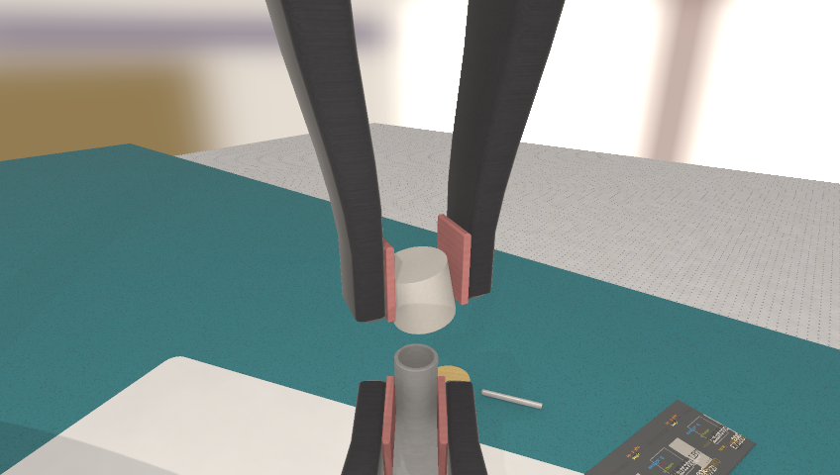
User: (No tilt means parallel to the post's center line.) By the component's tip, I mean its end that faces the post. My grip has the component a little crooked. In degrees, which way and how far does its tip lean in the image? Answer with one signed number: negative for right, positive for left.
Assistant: -10°
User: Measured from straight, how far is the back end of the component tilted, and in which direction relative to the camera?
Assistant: 5°, toward the camera
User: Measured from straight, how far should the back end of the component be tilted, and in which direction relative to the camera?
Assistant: 5°, away from the camera
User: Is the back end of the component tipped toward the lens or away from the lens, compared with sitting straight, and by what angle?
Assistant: Toward the lens, 5°
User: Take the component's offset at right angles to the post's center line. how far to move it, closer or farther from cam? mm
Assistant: closer, 2 mm
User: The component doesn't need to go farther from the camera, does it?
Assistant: No, it doesn't.
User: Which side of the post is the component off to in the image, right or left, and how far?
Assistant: Right, 2 mm
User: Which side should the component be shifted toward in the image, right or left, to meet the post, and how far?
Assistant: Left, 2 mm
